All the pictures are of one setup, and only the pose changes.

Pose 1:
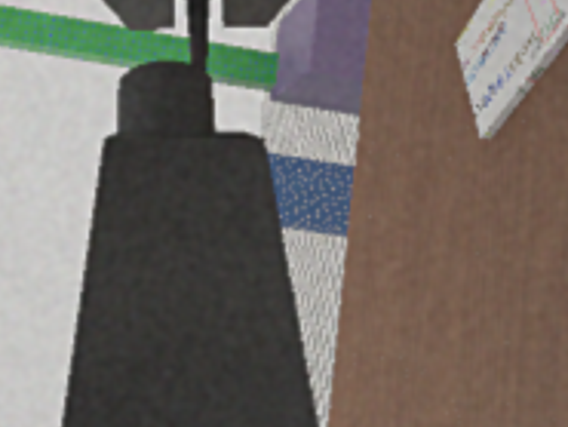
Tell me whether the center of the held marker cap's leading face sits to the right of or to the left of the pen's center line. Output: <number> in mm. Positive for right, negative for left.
-3.9
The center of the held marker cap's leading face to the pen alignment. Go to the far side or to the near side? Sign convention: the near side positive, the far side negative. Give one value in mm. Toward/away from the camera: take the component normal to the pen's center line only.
-0.2
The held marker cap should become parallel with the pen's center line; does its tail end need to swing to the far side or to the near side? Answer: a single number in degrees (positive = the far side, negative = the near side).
11
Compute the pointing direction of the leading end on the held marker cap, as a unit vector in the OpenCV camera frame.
[-0.04, -0.87, 0.49]

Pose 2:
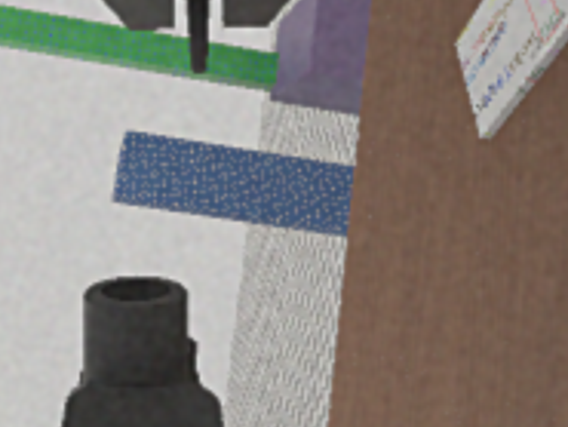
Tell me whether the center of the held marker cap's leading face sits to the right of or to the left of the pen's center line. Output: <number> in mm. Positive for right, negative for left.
-7.2
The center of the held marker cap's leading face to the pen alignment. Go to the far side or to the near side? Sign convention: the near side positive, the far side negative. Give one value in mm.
-0.4
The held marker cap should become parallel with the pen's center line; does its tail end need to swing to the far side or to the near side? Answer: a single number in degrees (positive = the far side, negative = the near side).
-21
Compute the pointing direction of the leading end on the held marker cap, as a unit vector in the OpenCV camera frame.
[0.01, -1.00, -0.05]

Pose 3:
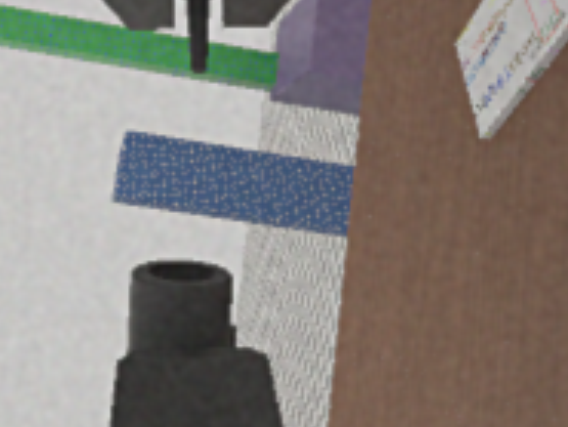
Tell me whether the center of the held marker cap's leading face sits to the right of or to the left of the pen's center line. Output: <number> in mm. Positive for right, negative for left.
-2.3
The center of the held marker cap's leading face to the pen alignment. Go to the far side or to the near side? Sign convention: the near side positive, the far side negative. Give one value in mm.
-0.2
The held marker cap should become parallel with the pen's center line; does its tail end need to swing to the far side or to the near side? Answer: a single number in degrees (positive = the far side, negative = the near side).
-20
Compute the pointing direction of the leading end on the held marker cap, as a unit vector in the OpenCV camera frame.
[0.05, -1.00, -0.03]

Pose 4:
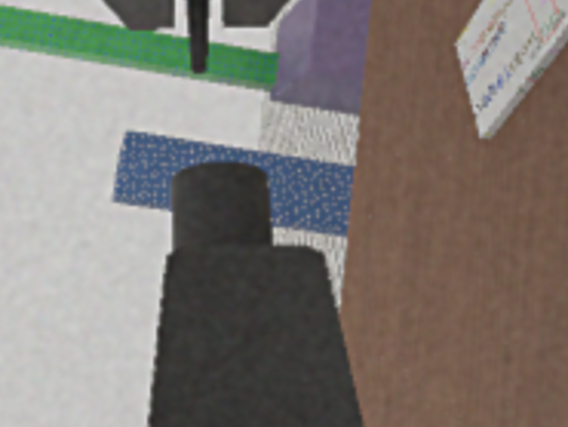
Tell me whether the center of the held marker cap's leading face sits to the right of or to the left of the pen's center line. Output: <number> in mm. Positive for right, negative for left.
2.0
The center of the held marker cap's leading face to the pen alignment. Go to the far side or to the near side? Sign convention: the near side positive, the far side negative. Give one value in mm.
1.4
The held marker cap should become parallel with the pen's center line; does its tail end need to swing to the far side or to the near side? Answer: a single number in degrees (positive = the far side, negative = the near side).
8
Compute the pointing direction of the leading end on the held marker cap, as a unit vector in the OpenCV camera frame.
[-0.04, -0.90, 0.43]

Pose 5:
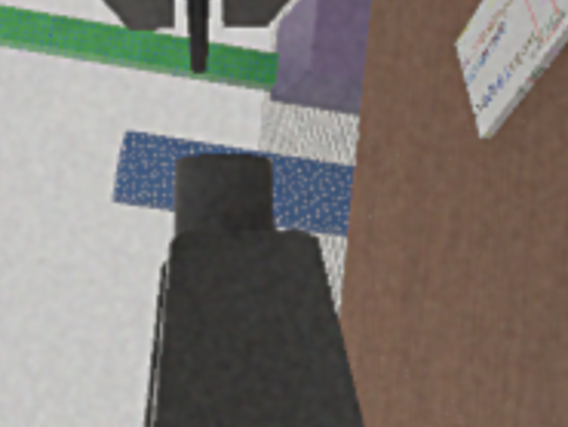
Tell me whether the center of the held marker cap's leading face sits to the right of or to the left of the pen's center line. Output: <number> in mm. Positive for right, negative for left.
2.5
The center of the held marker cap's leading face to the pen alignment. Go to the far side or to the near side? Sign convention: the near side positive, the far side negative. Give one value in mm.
0.3
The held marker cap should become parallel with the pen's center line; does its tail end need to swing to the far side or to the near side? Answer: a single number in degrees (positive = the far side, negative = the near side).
-5
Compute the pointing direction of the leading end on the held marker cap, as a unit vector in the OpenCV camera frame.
[0.00, -0.97, 0.23]

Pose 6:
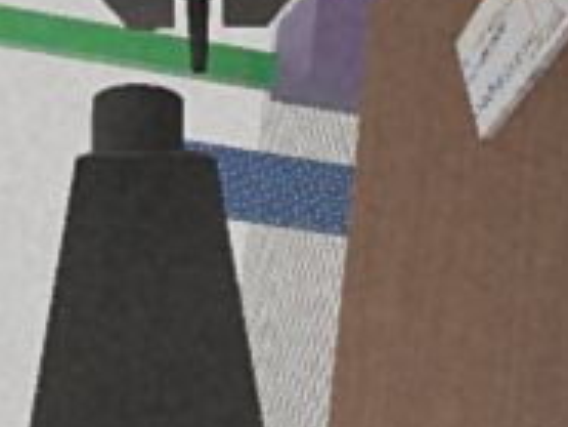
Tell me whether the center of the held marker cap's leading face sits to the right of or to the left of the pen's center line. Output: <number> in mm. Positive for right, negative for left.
-7.3
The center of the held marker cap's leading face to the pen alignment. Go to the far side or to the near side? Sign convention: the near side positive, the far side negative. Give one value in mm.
3.9
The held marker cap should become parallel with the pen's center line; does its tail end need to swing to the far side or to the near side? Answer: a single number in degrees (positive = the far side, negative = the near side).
1
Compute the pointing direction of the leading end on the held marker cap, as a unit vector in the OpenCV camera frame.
[-0.02, -0.94, 0.33]
